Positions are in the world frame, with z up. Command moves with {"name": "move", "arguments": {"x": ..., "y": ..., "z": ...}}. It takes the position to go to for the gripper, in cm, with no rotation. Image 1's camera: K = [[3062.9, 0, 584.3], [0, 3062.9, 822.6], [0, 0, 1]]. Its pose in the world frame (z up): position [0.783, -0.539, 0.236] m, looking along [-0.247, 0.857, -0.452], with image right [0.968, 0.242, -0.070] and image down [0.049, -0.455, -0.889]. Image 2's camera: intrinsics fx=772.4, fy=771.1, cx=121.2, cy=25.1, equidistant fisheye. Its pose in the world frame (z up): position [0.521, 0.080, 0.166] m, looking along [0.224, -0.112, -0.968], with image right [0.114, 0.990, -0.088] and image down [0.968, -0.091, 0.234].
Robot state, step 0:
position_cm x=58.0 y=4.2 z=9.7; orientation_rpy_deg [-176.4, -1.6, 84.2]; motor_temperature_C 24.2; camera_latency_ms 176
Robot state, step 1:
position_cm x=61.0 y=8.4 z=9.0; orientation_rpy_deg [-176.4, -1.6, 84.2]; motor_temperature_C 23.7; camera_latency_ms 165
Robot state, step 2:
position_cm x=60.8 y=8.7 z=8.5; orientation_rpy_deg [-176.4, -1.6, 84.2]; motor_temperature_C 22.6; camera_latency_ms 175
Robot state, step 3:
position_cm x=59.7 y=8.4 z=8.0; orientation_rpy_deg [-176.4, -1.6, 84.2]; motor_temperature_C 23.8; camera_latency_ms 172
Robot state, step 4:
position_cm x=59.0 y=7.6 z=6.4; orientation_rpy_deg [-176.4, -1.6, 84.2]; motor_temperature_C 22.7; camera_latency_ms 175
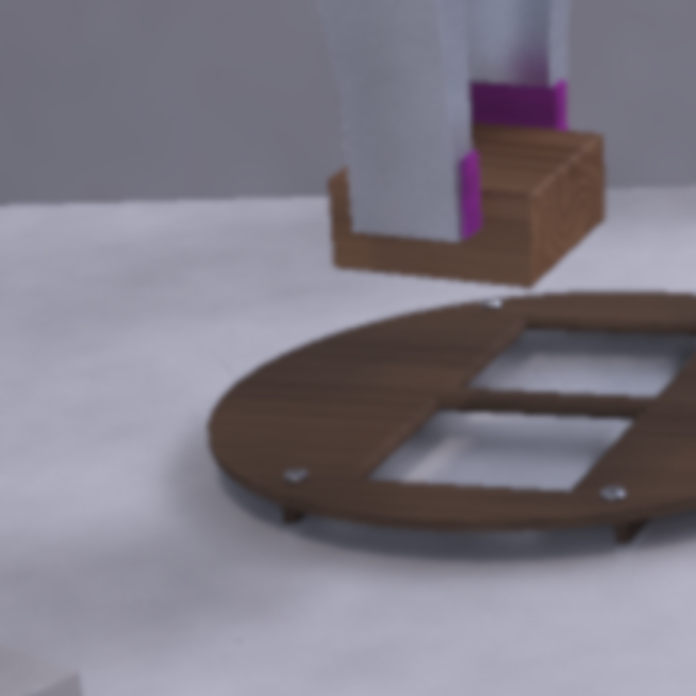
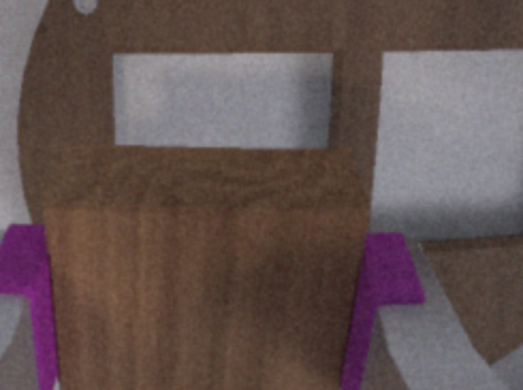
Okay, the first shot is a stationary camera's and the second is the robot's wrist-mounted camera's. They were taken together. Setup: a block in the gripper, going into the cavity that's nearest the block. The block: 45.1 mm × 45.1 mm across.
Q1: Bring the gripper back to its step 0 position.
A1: {"name": "move", "arguments": {"x": 58.0, "y": 4.2, "z": 9.7}}
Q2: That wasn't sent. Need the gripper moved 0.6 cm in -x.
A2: {"name": "move", "arguments": {"x": 58.4, "y": 7.6, "z": 6.4}}
